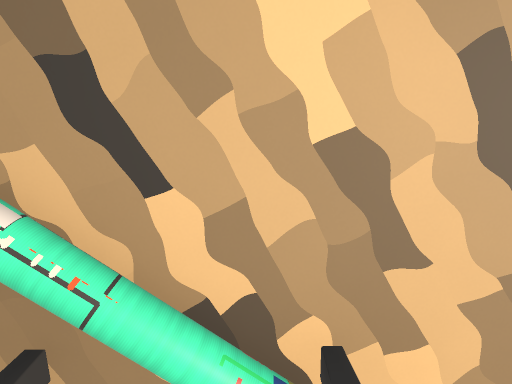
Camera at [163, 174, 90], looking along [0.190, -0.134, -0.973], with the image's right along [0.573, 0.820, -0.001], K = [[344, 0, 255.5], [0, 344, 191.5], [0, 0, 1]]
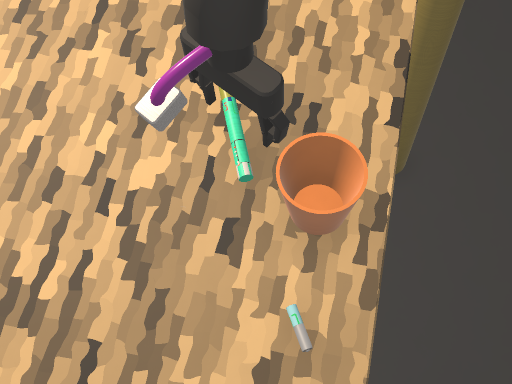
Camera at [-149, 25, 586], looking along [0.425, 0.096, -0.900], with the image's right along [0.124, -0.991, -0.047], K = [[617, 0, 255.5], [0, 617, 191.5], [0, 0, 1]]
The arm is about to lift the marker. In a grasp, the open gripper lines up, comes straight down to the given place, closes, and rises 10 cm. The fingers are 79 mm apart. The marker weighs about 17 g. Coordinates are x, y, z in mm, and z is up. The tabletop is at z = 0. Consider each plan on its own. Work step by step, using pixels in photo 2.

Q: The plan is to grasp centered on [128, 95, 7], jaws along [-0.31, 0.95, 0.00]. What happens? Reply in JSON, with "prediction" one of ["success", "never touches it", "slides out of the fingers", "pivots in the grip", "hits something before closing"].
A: Open fingertips: [210, 195] and [284, 180]
Their height above the table: 7 mm
Way in: a finger hits the cup at [285, 149].
Answer: {"prediction": "hits something before closing"}

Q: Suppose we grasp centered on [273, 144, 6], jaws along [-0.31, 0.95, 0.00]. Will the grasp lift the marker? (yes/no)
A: Open fingertips: [188, 78] and [255, 66]
Their height above the table: 6 mm
Way in: clear.
The fingers overlap it by 10 mm from their tips.
Width at the pads: 15 mm
Once gripped, the pads press on it head-on.
Weight: about 17 g
Center of mass: [233, 122], 69 mm horizontally from the middle of where it's gripped
The pads can hold that.
Answer: yes
